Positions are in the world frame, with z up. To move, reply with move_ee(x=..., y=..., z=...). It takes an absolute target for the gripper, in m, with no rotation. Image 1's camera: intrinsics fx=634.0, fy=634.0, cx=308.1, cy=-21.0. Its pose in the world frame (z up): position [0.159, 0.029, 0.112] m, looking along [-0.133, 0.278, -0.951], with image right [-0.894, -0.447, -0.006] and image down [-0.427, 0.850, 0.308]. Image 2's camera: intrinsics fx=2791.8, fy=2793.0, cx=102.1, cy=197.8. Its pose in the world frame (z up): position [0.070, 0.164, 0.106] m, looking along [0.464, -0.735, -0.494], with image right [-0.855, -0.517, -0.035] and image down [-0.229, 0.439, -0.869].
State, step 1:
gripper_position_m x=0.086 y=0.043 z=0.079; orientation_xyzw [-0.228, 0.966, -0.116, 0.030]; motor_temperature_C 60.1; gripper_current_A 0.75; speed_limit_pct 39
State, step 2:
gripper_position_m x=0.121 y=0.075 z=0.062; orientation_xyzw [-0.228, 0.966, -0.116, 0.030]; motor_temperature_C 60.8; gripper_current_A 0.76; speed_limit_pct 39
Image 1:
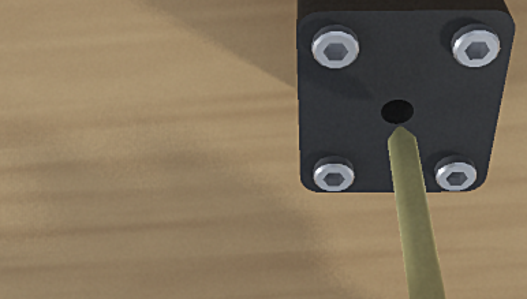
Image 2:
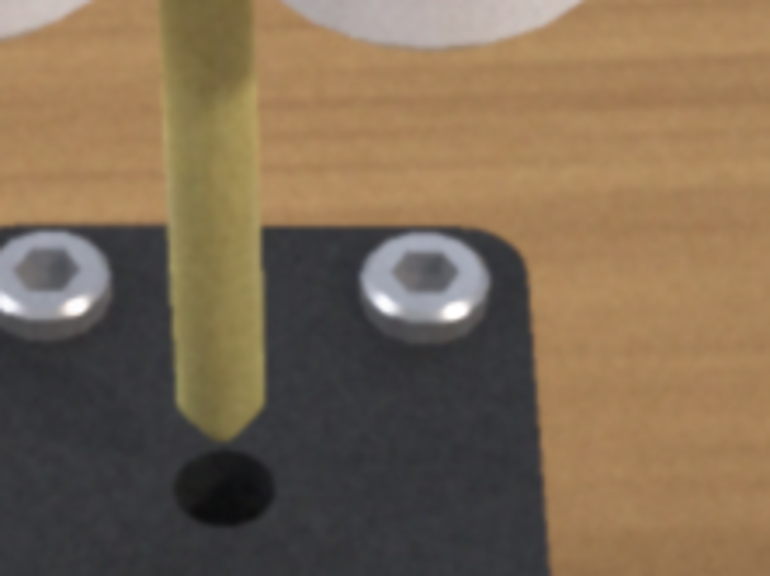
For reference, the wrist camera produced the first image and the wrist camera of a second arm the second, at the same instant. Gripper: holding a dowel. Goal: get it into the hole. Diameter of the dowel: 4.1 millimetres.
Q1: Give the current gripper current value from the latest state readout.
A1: 0.76 A
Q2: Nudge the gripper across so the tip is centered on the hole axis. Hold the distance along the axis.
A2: move_ee(x=0.121, y=0.075, z=0.062)
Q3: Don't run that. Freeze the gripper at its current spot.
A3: move_ee(x=0.121, y=0.075, z=0.062)
